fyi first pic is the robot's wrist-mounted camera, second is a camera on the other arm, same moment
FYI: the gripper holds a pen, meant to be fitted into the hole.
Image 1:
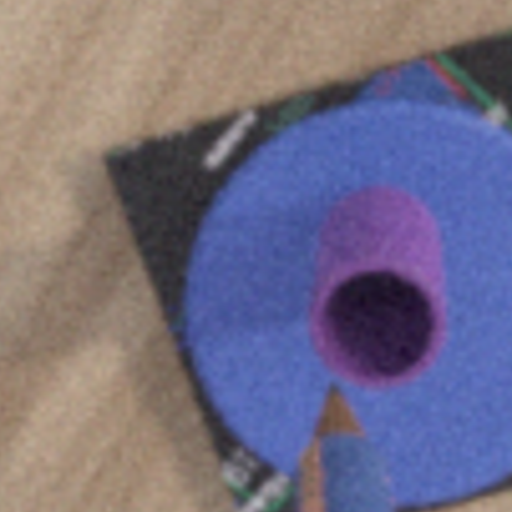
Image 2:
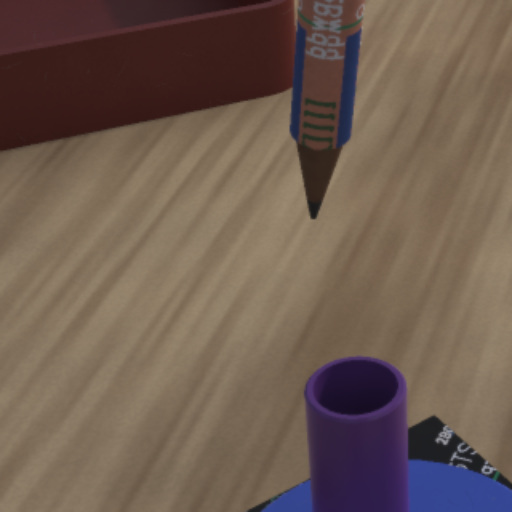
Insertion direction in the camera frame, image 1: [-0.02, -0.48, 0.88]
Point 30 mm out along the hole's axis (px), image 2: (347, 212)
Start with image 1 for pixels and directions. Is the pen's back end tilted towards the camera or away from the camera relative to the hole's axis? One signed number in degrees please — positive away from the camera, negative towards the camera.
9
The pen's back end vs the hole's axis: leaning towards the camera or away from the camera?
Away
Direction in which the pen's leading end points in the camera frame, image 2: [-0.18, 0.77, 0.62]
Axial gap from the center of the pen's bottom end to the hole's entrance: 2.78 cm
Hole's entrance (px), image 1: (377, 325)
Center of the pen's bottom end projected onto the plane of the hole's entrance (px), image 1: (341, 292)
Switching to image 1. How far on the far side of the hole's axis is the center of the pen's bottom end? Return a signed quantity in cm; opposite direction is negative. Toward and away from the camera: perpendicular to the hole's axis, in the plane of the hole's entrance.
-0.34
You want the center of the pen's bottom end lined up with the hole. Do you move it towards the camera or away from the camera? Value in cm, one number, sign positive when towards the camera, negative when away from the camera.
-0.34
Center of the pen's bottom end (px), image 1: (333, 385)
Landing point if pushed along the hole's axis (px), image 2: (322, 377)
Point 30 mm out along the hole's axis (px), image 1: (375, 431)
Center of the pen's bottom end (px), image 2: (313, 217)
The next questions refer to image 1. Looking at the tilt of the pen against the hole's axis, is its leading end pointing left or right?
Left
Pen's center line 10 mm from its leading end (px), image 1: (338, 442)
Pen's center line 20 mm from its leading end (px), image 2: (323, 98)
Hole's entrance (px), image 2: (355, 386)
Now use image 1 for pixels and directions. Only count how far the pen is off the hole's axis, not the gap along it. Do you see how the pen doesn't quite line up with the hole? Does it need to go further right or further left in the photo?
It needs to go further right.
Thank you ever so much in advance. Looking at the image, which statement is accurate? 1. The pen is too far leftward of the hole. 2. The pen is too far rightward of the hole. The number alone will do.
1
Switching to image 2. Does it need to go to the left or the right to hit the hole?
right
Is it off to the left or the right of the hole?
left
